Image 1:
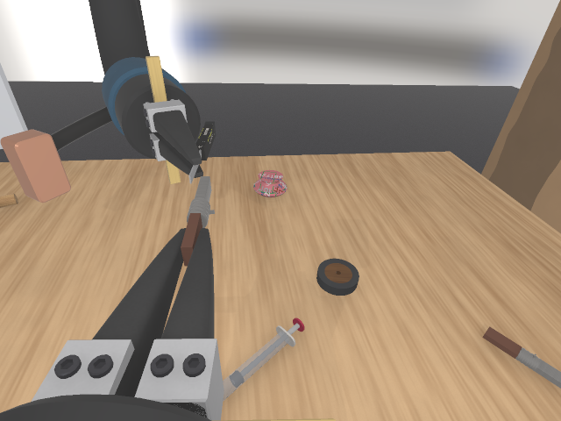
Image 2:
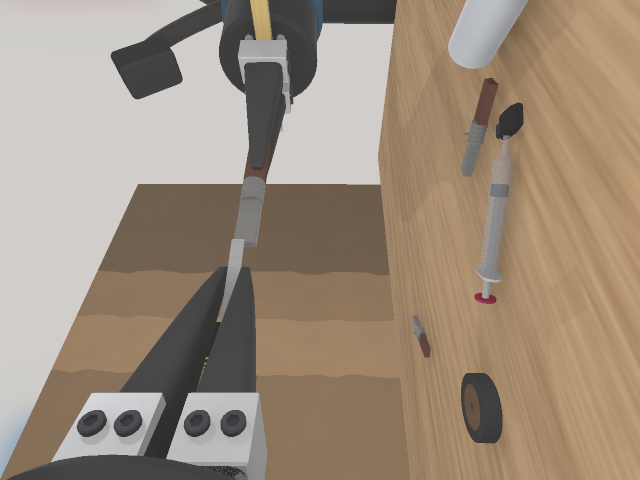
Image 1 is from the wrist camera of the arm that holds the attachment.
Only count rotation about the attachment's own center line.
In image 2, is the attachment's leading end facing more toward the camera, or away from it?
toward
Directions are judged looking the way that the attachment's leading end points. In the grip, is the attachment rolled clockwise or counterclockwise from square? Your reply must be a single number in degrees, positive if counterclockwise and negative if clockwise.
0.0
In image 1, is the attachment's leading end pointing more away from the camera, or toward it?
away
